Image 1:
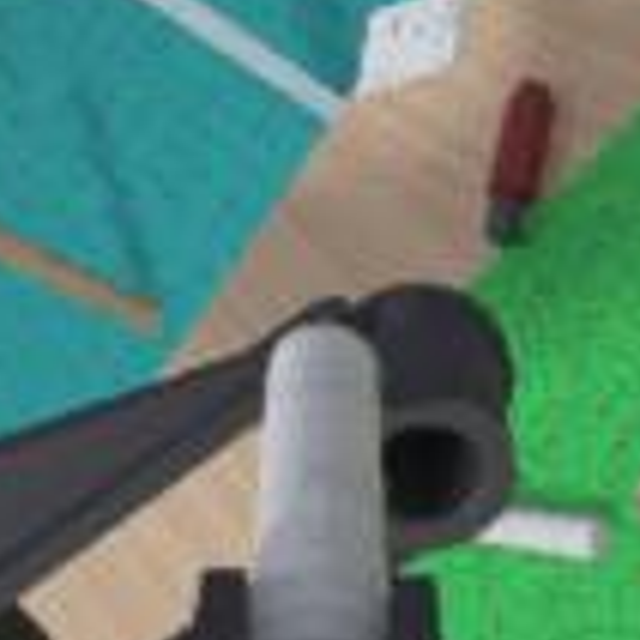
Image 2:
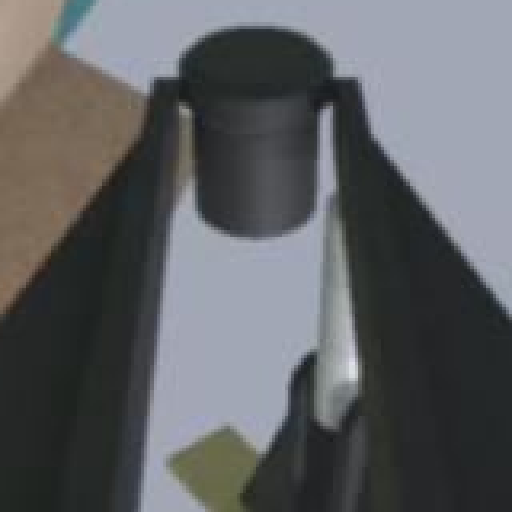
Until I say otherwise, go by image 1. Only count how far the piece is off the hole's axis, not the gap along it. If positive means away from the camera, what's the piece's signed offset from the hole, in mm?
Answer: -11.5 mm
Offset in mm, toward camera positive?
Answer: 11.5 mm
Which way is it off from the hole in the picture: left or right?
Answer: Left
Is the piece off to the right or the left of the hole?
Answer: It's off to the left.
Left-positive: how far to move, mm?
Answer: -9.2 mm
